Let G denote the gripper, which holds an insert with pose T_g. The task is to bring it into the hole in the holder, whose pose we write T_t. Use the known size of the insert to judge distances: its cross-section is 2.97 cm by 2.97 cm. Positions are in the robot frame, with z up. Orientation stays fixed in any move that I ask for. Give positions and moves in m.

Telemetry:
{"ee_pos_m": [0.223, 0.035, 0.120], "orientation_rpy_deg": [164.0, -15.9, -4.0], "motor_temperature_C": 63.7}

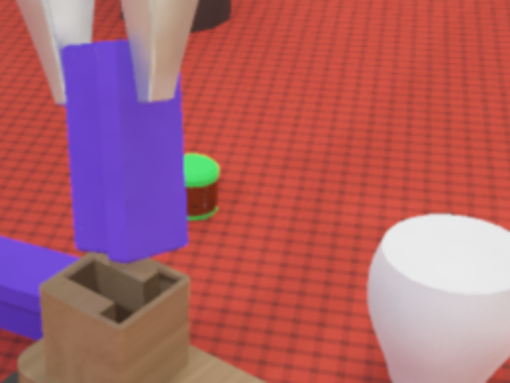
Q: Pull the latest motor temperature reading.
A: 63.7 C

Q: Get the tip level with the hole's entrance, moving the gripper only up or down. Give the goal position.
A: [0.223, 0.035, 0.106]

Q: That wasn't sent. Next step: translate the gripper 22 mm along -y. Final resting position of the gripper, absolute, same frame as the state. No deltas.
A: [0.223, 0.013, 0.120]
